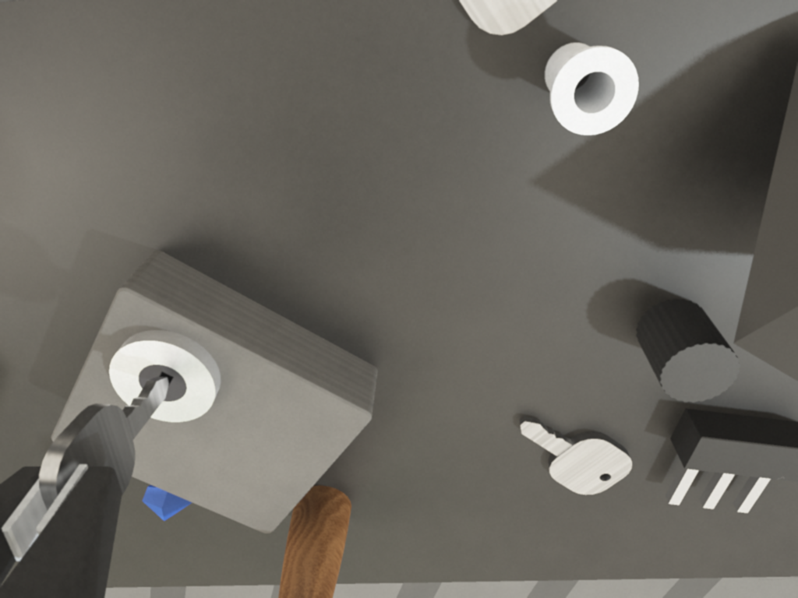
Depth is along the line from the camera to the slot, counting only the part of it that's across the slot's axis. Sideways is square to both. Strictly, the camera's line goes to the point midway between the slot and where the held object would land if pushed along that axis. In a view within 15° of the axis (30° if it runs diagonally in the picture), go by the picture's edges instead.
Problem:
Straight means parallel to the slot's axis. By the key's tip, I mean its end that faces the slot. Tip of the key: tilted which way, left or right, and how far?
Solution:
6° to the right
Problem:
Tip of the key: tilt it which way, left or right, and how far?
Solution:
6° to the left
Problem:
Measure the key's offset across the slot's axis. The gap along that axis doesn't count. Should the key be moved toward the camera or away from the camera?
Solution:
away from the camera
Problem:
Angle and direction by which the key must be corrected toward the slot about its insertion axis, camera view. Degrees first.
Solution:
33° clockwise
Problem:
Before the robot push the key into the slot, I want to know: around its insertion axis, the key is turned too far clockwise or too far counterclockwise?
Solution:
Too far counterclockwise
